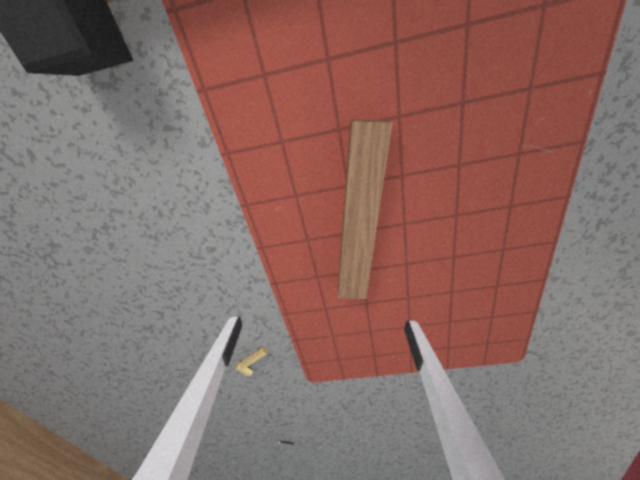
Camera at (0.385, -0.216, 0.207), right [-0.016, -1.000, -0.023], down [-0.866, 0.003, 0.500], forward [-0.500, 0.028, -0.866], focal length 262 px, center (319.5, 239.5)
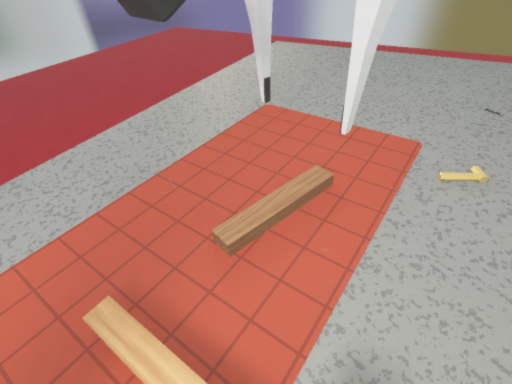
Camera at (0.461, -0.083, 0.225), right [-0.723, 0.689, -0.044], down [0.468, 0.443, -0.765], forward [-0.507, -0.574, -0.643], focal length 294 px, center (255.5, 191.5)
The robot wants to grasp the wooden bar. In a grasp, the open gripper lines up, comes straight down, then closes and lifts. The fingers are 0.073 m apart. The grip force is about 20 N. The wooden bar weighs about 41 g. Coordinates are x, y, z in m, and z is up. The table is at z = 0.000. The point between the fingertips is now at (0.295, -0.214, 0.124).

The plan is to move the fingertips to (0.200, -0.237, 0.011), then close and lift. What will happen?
The fingers miss it, and close on air.

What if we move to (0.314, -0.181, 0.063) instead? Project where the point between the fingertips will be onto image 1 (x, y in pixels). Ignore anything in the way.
(270, 224)

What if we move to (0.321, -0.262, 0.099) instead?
(422, 243)
